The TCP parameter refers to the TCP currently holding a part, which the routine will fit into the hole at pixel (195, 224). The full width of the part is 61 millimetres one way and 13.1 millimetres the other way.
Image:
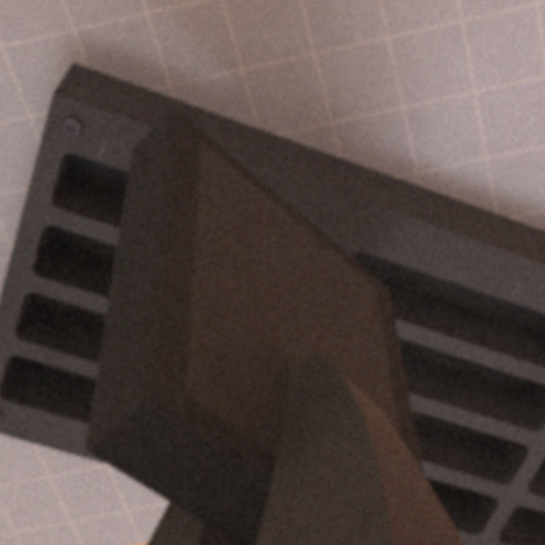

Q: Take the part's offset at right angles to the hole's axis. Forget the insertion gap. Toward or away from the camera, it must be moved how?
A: Away from the camera

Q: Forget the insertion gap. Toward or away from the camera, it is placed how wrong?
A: Too much toward the camera

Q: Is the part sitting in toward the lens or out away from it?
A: in

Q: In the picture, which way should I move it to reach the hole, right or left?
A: left

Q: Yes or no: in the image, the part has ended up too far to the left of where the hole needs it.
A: No

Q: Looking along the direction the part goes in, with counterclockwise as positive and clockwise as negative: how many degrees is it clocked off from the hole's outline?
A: -26°

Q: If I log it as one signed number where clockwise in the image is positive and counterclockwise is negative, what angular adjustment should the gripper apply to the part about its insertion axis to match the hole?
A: -26°

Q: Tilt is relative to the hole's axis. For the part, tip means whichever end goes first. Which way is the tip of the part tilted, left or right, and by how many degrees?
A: Left, 5 degrees

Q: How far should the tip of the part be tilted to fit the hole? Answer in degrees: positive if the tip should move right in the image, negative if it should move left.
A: +5°

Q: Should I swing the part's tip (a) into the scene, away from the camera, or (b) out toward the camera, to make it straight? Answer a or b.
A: a

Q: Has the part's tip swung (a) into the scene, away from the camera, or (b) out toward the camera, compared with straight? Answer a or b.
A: b
